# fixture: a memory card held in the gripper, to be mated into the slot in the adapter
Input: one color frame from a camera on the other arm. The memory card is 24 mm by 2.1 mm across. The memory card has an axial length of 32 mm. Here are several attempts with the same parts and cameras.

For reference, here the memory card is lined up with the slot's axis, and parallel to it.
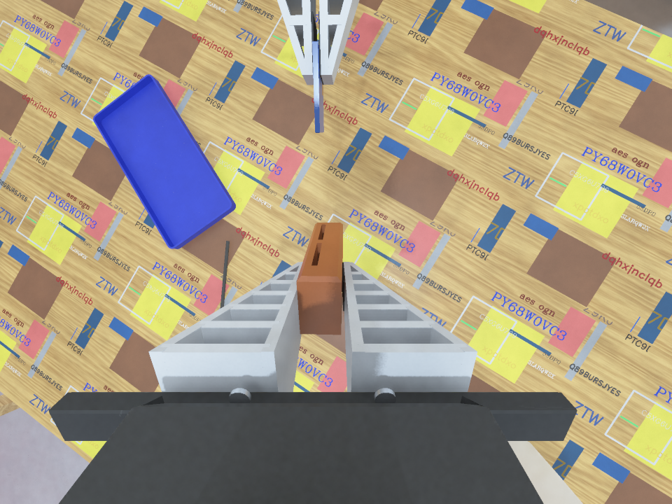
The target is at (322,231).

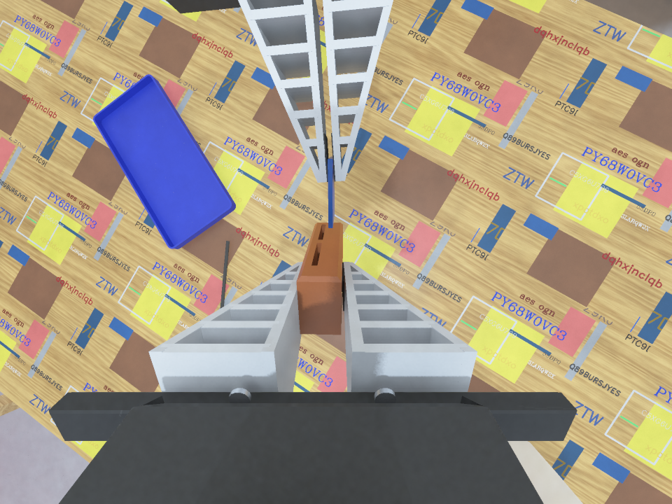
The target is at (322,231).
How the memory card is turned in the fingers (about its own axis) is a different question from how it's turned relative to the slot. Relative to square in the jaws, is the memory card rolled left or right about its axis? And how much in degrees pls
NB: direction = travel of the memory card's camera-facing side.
0°
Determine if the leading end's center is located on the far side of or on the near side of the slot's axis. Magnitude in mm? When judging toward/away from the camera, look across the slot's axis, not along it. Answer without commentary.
near side, 2.1 mm
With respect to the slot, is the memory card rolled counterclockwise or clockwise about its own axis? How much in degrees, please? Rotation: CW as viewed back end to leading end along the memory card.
0°
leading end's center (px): (331,221)
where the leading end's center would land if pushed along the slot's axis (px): (331,232)

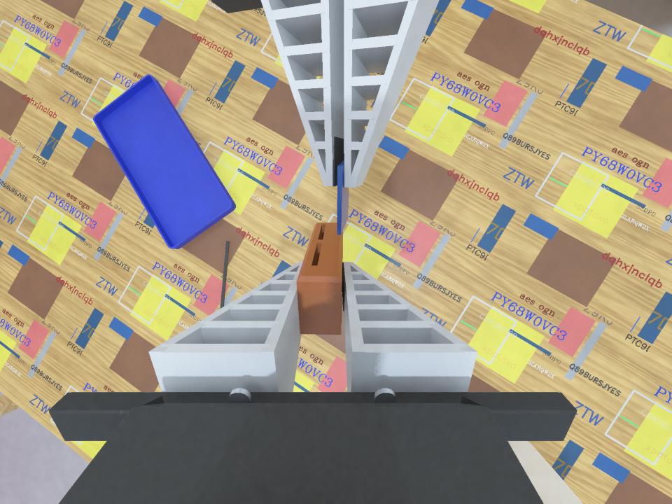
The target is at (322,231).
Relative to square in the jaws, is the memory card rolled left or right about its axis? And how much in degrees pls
right, 9°
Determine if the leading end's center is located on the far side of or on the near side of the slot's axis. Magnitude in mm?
near side, 5.6 mm
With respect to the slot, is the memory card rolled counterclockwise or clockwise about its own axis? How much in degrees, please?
clockwise, 8°
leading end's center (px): (342,226)
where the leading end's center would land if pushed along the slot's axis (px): (342,235)

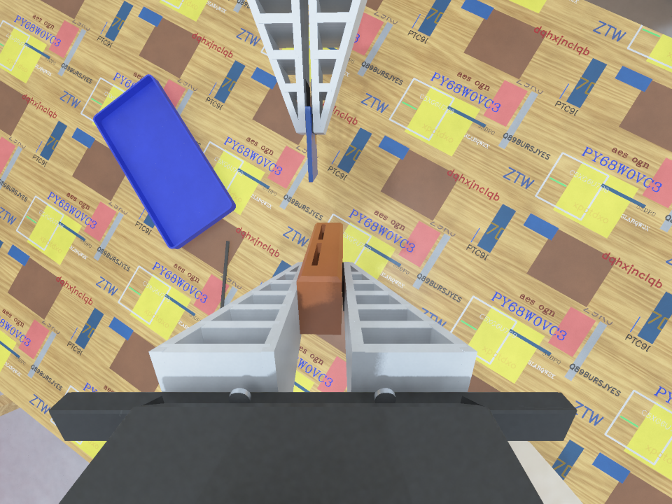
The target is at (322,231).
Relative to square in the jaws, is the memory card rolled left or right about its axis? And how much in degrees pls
0°
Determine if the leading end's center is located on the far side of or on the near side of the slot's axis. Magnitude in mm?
far side, 4.2 mm
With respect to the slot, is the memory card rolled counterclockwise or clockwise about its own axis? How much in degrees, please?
0°
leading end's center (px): (313,178)
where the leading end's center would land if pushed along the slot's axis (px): (315,229)

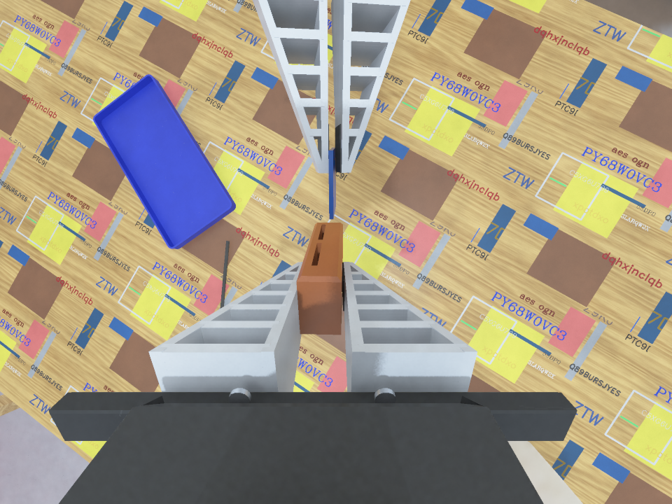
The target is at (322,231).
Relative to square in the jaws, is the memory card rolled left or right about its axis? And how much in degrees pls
left, 12°
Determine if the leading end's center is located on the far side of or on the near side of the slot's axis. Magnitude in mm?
far side, 1.3 mm
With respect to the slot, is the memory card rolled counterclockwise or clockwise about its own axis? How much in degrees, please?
clockwise, 1°
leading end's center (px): (332,212)
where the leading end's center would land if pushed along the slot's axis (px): (332,230)

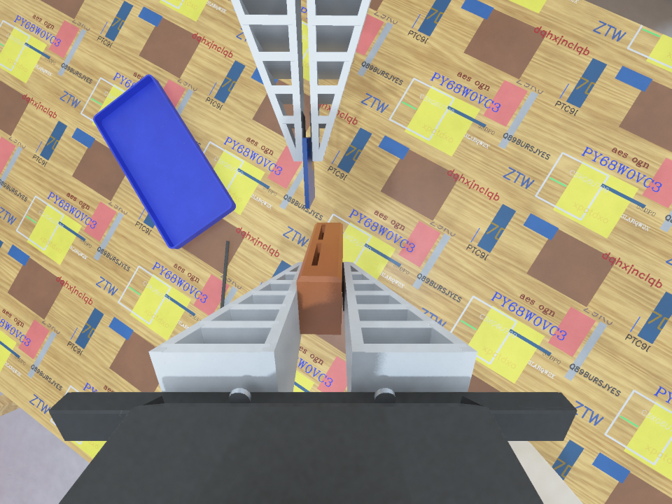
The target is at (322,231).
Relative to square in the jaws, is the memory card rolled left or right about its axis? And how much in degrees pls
left, 4°
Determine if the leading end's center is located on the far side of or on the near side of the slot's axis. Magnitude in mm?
far side, 3.6 mm
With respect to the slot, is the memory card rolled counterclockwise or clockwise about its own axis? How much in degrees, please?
clockwise, 1°
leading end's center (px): (310,202)
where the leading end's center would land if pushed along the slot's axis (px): (311,229)

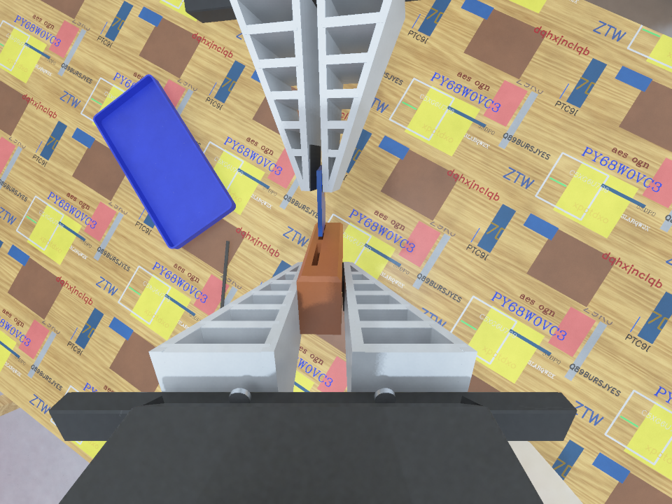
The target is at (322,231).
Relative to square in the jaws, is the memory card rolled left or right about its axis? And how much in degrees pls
right, 13°
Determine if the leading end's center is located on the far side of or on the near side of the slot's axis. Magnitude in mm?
0.0 mm
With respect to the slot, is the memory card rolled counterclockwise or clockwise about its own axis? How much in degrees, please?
0°
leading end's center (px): (322,228)
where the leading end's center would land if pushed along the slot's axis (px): (322,231)

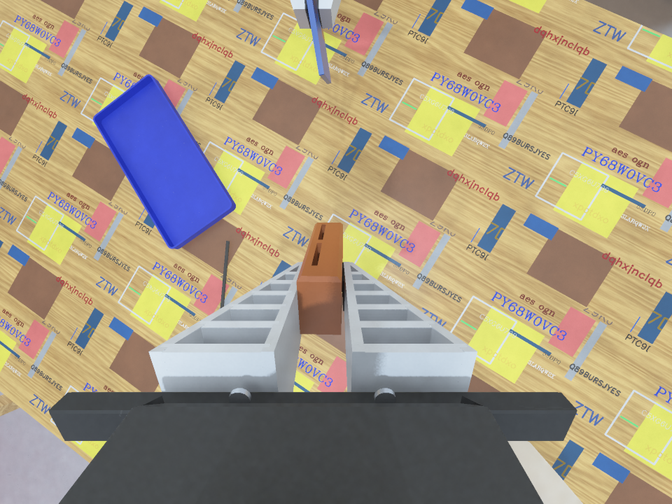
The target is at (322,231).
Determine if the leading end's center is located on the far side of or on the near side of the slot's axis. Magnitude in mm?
near side, 1.9 mm
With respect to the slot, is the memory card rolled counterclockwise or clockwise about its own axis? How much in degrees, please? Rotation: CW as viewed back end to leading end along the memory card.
clockwise, 4°
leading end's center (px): (325,79)
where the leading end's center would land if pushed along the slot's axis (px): (327,232)
